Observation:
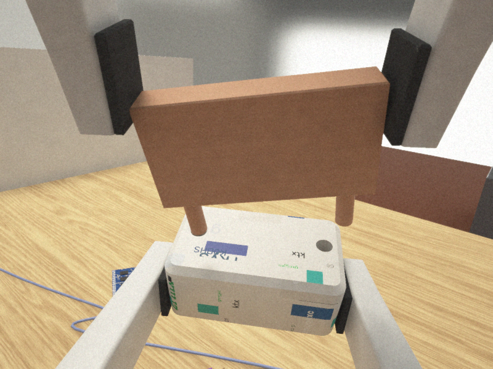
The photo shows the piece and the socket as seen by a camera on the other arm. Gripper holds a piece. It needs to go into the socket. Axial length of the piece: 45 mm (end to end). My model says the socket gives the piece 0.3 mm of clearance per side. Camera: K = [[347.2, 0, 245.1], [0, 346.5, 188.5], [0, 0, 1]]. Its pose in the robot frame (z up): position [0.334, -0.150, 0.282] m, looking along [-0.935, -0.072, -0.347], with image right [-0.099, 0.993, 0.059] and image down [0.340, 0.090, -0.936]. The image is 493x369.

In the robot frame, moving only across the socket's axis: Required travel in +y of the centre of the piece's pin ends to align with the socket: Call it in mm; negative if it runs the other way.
-2.9
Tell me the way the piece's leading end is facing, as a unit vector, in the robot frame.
[-0.32, 0.15, -0.94]
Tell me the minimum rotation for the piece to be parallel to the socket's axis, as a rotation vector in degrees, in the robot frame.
[-8, -1, 3]
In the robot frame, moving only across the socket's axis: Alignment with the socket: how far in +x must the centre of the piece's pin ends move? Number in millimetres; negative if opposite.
-8.0
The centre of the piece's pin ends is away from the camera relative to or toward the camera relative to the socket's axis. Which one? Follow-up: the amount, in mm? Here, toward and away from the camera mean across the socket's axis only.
Toward, 8.4 mm
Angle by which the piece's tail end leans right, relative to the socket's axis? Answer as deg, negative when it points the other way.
-9
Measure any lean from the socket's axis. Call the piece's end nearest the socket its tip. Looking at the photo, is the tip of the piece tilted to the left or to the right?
To the right.
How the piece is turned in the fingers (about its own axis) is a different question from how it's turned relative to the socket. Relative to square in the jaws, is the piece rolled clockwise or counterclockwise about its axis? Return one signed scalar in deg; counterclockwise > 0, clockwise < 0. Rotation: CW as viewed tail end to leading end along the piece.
0
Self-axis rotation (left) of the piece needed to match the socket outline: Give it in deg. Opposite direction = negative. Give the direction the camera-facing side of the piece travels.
6
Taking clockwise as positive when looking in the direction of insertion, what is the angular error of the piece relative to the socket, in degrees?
-6°
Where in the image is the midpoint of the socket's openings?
(260, 238)
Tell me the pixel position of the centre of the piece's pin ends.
(270, 226)
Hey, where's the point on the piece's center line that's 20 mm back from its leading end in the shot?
(264, 174)
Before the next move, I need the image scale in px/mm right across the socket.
2.8
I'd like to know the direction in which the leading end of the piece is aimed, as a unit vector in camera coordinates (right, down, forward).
[0.12, 0.78, 0.61]
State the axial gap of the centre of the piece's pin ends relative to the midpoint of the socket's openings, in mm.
14.0 mm
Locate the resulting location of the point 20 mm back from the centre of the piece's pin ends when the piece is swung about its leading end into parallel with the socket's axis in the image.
(275, 174)
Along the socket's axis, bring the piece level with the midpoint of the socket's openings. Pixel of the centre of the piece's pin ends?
(267, 256)
